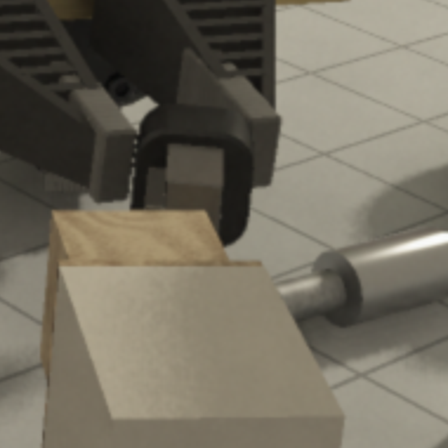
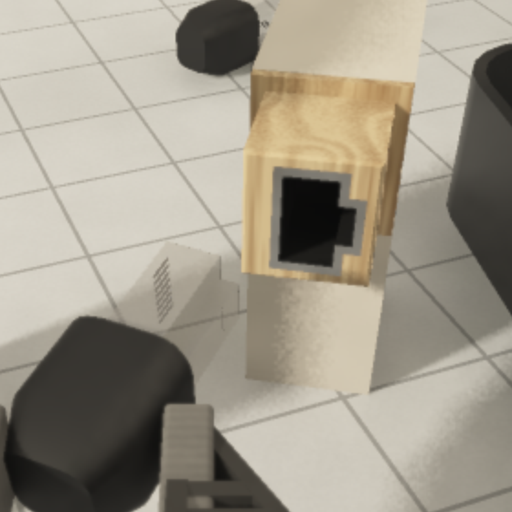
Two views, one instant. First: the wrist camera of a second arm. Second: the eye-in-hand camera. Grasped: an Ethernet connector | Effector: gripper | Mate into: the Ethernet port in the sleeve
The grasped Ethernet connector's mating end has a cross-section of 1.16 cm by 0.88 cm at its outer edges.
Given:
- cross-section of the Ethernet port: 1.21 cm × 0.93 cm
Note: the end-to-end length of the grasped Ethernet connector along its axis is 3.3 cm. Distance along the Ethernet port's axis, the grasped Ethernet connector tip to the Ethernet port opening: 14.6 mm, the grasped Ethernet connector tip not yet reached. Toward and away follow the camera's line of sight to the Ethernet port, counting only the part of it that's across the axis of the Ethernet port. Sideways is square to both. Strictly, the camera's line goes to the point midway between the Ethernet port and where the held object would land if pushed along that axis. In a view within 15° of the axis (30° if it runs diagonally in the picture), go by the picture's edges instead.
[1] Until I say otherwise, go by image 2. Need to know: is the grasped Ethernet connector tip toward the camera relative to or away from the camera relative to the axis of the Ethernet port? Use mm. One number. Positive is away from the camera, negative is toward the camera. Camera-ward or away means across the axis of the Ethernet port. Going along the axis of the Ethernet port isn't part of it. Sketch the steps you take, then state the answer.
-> Image 2: tip at (197, 286), Ethernet port at (308, 223)
Image 1: tip at (189, 230), Ethernet port at (121, 282)
Let g be the gap along the axis, d the offset away from image 2's camera, and s the offset to the right in image 2
s ≈ -10.5 mm
In image 2 it looks 9.9 mm out along the axis: 0.53 g + 0.84 d + 0.07 s = 9.9
In image 1 it looks 2.6 mm out along the axis: 0.49 g - 0.85 d + 0.17 s = 2.6
Solving: g = 14.8 mm, d = 3.3 mm
Answer: +3.3
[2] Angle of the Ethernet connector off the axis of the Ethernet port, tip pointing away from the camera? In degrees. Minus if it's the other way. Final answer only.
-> -9
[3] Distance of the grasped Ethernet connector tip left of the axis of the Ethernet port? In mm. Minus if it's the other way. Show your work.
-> Tip at (197, 286), Ethernet port at (308, 223)
Gap along the axis ≈ 14.6 mm
Pushed straight in, it lands at (222, 219)
Its miss has a component of 83.4 px left
Scale that way ≈ 7.97 px/mm
Offset = 83.4 / 7.97 = 10.5 mm
Answer: +10.5
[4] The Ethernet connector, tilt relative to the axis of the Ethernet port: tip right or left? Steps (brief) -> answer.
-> Tip at (197, 286)
30 mm back along its center line: (65, 474)
If it were straight, that would be at (129, 470)
The difference has a component of 63.6 px left
At about 10.29 px/mm, that's 63.6 / 10.29 = 6.2 mm
Its tail end leans asin(6.2 / 30) = 12° that way, so its tip points right
Answer: Right
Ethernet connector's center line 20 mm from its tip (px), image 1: (192, 177)
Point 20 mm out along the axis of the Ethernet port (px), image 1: (90, 203)
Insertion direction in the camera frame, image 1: [0.16, 0.33, -0.93]
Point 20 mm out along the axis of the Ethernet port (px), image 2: (283, 320)
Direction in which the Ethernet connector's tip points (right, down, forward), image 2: [0.43, -0.73, 0.53]
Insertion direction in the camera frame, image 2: [0.21, -0.72, 0.66]
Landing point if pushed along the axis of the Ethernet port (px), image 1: (218, 288)
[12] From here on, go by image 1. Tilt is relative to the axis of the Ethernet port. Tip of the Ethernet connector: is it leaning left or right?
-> Left.
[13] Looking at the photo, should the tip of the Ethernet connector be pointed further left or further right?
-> It should be pointed further right.
